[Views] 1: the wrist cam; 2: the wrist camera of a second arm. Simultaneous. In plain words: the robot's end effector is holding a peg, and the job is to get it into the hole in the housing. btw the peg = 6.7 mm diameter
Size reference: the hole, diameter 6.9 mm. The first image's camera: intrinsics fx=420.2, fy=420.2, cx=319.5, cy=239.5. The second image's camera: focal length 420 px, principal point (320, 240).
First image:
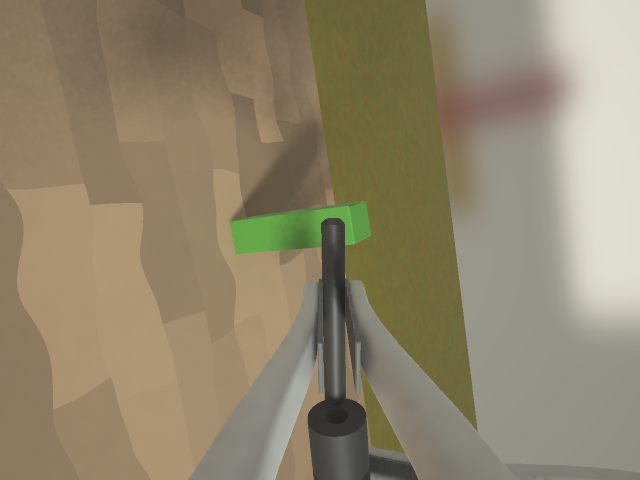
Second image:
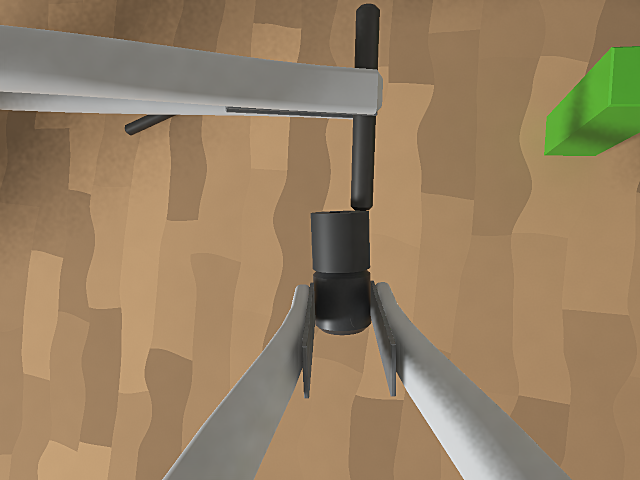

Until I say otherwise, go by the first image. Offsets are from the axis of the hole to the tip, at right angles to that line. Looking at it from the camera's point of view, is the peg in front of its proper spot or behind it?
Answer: behind
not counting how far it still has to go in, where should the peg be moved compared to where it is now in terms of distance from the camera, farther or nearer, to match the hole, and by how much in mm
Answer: nearer, 7 mm
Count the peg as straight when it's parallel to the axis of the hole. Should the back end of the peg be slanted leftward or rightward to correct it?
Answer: It should be slanted leftward.
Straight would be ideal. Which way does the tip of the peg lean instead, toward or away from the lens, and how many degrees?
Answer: Toward the lens, 2°
